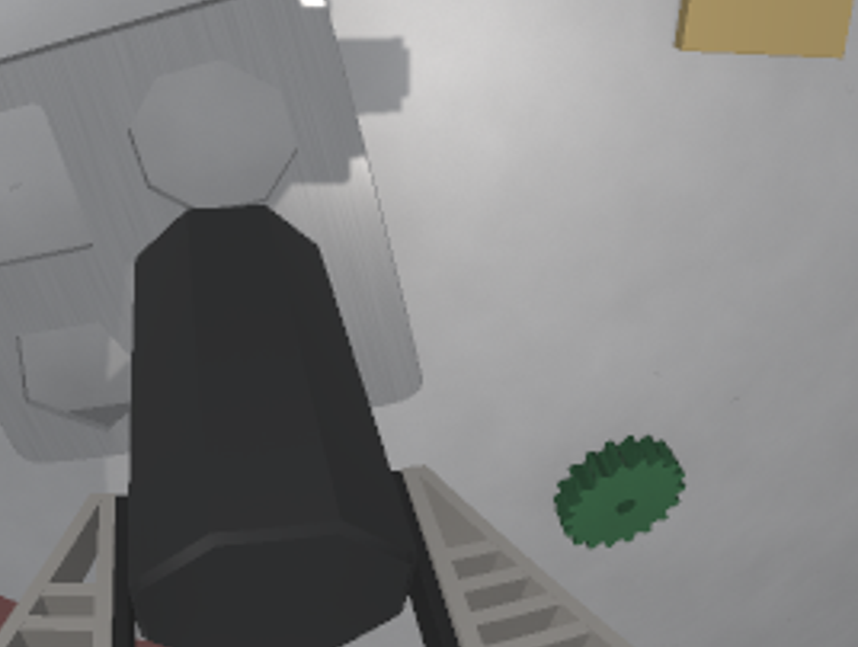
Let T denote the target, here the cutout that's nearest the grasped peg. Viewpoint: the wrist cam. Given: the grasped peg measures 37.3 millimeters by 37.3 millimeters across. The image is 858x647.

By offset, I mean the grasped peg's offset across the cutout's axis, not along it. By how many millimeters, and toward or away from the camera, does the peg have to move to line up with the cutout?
13.1 mm toward the camera.

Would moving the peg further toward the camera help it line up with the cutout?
Yes

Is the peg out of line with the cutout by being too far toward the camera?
No

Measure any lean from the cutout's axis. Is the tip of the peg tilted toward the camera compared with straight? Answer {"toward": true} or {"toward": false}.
{"toward": true}

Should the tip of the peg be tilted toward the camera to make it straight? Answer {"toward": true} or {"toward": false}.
{"toward": false}

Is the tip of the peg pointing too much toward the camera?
Yes

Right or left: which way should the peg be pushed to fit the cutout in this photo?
It should be pushed to the left.

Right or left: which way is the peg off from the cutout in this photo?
It's off to the right.

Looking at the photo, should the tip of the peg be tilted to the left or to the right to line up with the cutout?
To the right.

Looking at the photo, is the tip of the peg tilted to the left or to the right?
To the left.

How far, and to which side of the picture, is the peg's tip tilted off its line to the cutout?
8.0° to the left
